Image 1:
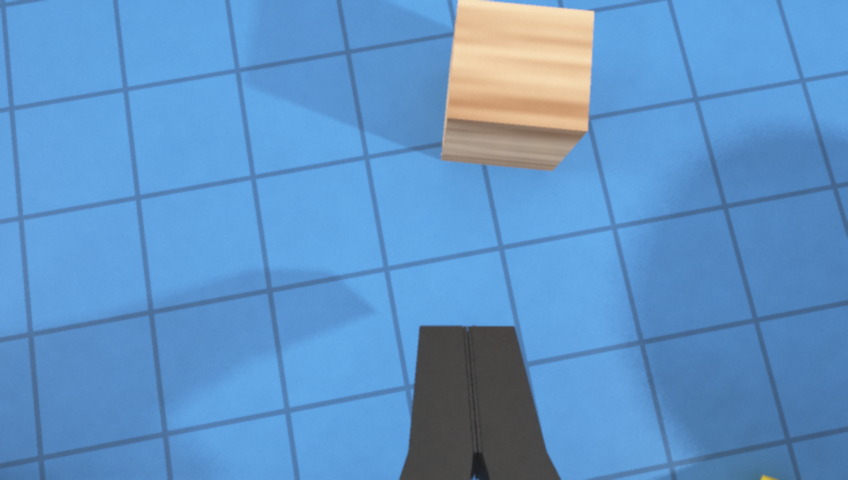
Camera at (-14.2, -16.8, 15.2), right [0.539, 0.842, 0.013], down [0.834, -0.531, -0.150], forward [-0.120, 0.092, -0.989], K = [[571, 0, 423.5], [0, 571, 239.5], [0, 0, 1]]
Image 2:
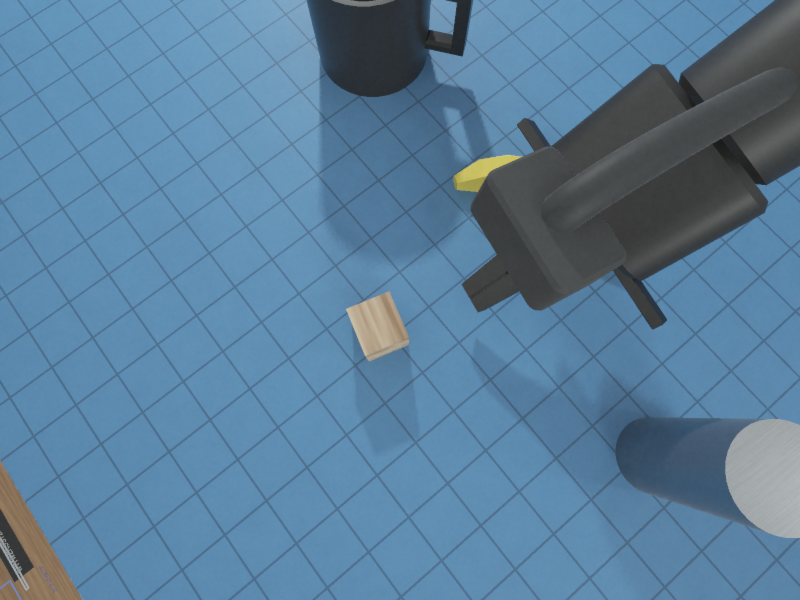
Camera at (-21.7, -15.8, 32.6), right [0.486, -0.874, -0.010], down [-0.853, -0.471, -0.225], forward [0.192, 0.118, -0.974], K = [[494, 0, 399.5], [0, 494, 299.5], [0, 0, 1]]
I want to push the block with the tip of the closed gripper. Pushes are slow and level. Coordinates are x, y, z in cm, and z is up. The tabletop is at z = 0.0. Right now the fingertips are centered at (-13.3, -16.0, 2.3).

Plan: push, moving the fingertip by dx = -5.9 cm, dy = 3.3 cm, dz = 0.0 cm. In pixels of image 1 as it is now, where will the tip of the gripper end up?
(446, 53)

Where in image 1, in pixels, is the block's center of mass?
(510, 93)

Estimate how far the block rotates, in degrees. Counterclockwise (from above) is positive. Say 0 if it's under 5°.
-43

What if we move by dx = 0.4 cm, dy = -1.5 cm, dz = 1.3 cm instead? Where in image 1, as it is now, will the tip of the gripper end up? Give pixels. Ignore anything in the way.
(417, 403)

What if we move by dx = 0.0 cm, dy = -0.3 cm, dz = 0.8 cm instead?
(458, 349)
